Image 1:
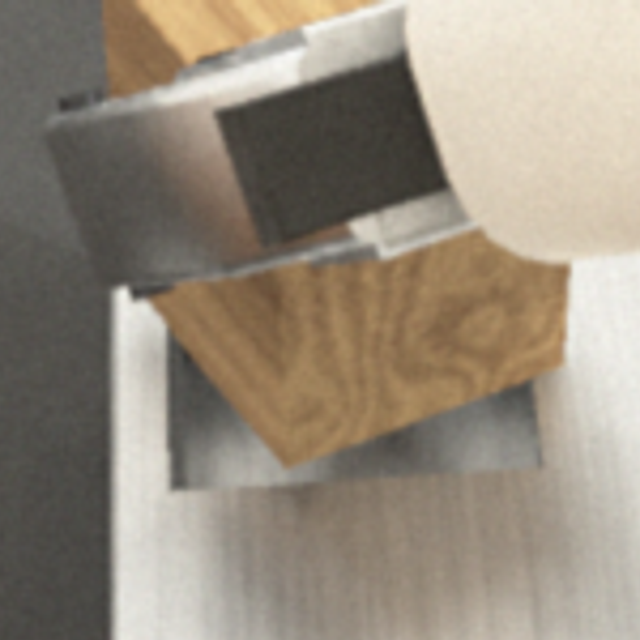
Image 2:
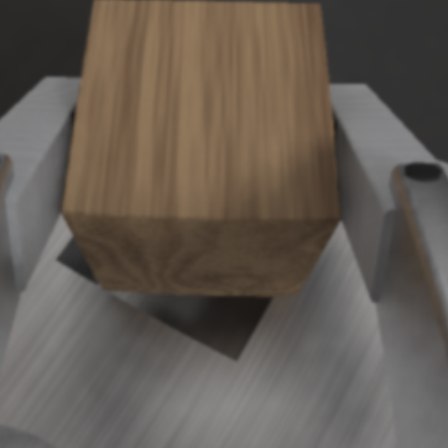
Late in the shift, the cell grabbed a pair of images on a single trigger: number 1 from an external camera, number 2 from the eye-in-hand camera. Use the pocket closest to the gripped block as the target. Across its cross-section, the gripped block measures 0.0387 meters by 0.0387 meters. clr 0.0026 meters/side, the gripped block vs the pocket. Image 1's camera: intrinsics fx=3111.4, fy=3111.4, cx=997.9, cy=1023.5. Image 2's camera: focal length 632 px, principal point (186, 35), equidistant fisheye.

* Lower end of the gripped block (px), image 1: (344, 321)
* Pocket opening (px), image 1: (349, 357)
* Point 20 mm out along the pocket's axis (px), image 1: (332, 225)
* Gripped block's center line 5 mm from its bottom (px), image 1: (344, 289)
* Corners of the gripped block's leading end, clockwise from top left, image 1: (123, 275), (399, 184), (564, 367), (285, 471)
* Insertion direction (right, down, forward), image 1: [-0.06, 0.61, 0.79]
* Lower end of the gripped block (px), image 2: (202, 207)
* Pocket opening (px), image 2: (195, 225)
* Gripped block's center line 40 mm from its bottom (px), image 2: (204, 113)
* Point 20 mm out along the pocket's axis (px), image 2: (188, 182)
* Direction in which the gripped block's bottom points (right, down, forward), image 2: [0.02, 0.60, 0.80]
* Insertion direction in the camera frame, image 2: [0.08, 0.66, 0.75]
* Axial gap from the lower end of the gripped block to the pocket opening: 2.8 mm
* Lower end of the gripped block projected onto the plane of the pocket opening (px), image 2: (203, 212)
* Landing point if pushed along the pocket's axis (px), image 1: (347, 339)
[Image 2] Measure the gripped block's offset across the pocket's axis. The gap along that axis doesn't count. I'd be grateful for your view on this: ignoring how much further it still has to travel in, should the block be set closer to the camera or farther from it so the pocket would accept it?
closer
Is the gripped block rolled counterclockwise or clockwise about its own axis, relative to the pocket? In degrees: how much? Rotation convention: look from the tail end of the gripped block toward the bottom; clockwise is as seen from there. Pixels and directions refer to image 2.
Counterclockwise, 28.1°
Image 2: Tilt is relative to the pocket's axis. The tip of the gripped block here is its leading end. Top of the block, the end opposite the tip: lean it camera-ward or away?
Away
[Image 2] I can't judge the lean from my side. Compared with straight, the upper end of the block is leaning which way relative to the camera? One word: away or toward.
toward
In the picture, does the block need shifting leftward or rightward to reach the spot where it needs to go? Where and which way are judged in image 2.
It needs shifting leftward.
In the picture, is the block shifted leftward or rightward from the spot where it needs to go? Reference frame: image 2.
It's shifted rightward.
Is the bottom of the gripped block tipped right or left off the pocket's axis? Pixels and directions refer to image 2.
Left
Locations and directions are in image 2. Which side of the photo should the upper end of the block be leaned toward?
The left.
